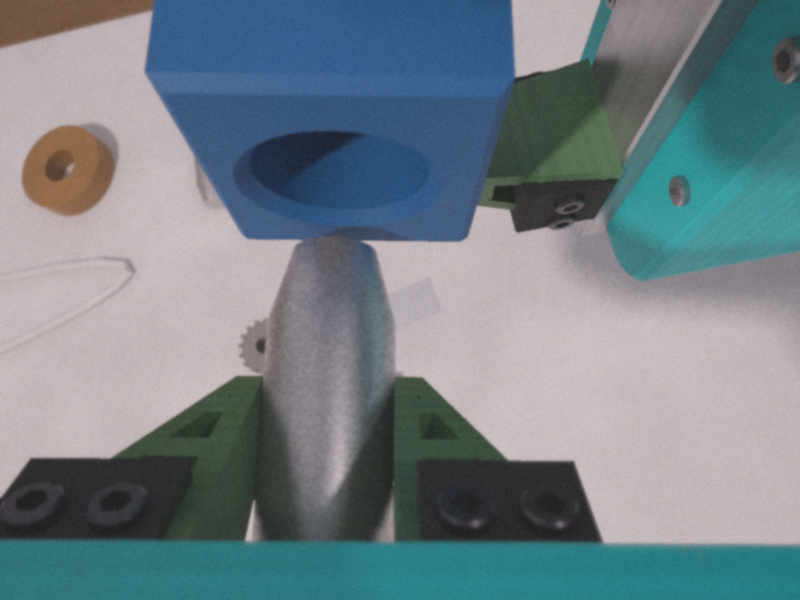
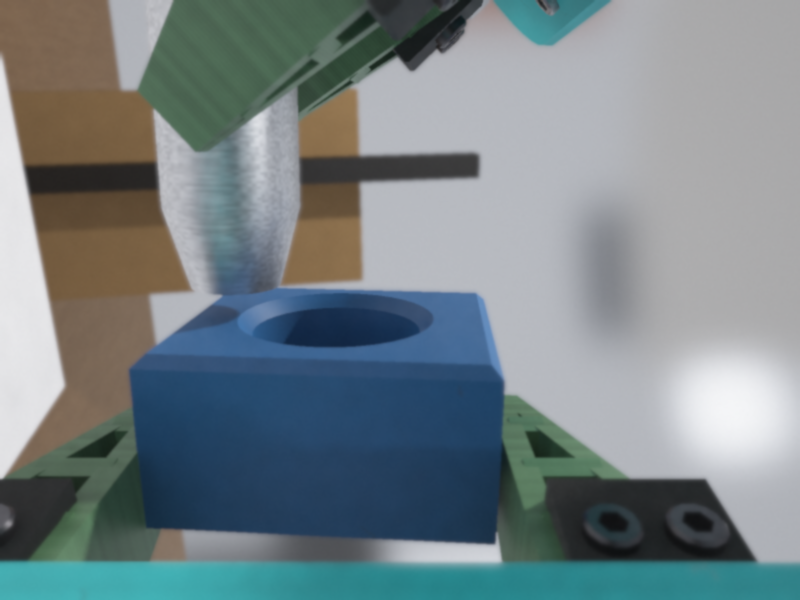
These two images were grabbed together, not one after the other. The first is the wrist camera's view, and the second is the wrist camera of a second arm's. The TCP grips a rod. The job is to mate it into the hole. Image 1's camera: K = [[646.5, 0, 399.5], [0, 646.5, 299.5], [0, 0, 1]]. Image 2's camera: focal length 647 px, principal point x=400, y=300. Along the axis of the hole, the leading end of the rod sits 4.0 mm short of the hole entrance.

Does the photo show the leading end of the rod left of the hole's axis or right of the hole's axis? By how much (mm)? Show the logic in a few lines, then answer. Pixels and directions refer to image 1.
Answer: Leading end at x=335, y=252, hole at x=339, y=185
Gap along the axis ≈ 4.0 mm
Pushed straight in, it lands at x=336, y=228
Its miss has a component of 1.9 px left
Scale that way ≈ 6.74 px/mm
Offset = 1.9 / 6.74 = 0.3 mm
Answer: left, 0.3 mm
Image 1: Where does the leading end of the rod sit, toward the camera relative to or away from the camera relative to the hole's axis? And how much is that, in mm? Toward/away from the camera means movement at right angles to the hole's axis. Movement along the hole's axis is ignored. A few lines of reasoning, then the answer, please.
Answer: Image 1: leading end at x=335, y=252, hole at x=339, y=185
Image 2: leading end at x=236, y=284, hole at x=336, y=316
Let g be the gap along the axis, d the offset away from image 1's camera, and s the offset to the right in image 1
s ≈ -0.3 mm
In image 1 it looks 10.4 mm out along the axis: 0.9 g + 0.44 d = 10.4
In image 2 it looks -15.0 mm across the axis (right is positive): -0.97 d - 0.25 s = -15.0
Solving: g = 4.0 mm, d = 15.5 mm
Answer: away, 15.5 mm
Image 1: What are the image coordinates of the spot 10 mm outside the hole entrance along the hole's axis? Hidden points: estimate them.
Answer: x=337, y=254
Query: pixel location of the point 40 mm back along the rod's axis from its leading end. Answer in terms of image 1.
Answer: x=324, y=517
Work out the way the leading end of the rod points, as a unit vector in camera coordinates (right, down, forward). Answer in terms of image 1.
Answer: [0.01, -0.96, 0.28]
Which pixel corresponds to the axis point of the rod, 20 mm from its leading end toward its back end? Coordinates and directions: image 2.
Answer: x=229, y=148
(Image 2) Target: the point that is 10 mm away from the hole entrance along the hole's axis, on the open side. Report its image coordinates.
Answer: x=336, y=249
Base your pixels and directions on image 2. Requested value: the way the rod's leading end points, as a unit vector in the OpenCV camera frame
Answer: [-0.01, 0.97, 0.25]
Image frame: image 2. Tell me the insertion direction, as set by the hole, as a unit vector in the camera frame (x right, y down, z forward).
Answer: [-0.01, 0.97, 0.25]
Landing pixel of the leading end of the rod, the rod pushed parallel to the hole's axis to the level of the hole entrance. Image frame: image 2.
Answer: x=237, y=310
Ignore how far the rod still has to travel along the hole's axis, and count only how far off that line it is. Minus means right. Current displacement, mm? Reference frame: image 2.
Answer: 14.6 mm
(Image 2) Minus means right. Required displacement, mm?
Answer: -14.6 mm
